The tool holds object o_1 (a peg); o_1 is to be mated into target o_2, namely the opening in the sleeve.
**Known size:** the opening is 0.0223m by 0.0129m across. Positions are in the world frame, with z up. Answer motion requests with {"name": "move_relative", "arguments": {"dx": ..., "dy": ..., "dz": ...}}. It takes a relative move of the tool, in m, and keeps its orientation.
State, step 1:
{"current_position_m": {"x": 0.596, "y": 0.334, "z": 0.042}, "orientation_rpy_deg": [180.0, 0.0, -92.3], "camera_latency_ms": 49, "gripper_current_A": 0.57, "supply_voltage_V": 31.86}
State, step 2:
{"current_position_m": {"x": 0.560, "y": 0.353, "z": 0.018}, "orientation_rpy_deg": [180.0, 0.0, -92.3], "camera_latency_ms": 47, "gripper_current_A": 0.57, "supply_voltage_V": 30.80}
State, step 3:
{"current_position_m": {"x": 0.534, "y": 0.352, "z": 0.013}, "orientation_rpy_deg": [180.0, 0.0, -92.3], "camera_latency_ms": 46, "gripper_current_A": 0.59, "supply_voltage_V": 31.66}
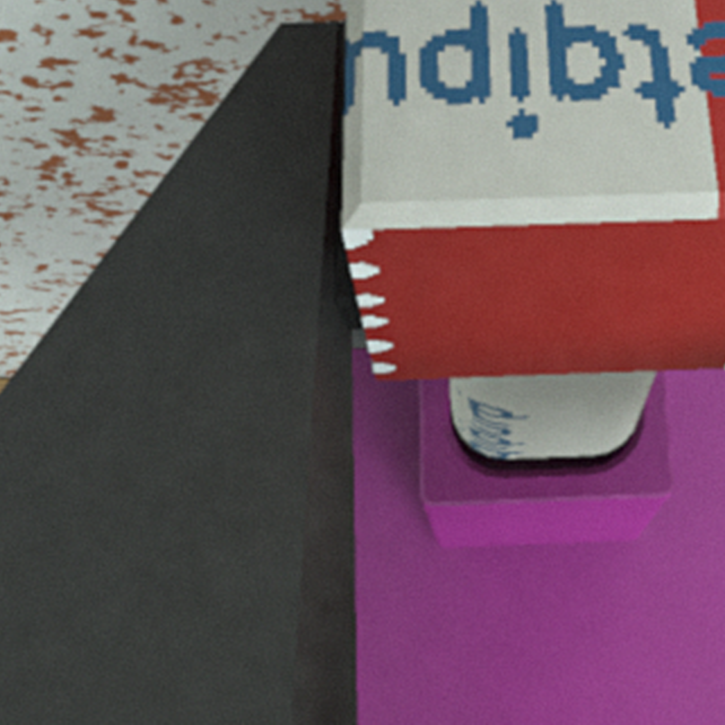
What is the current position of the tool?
{"x": 0.534, "y": 0.352, "z": 0.013}
